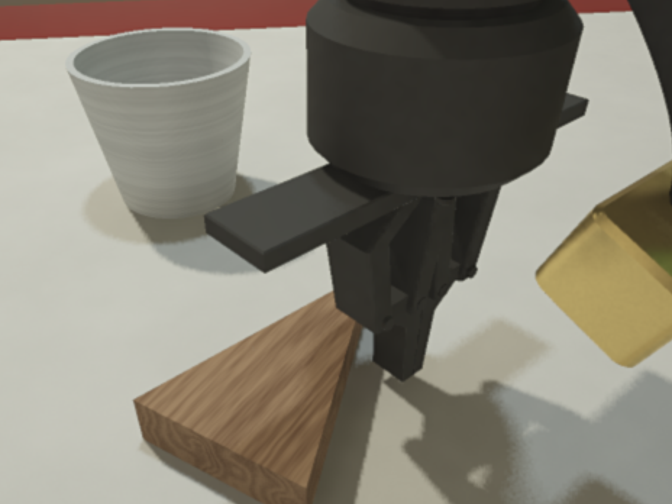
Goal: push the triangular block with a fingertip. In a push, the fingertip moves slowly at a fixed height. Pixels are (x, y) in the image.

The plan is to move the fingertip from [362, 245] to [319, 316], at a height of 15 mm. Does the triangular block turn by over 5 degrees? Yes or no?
Yes
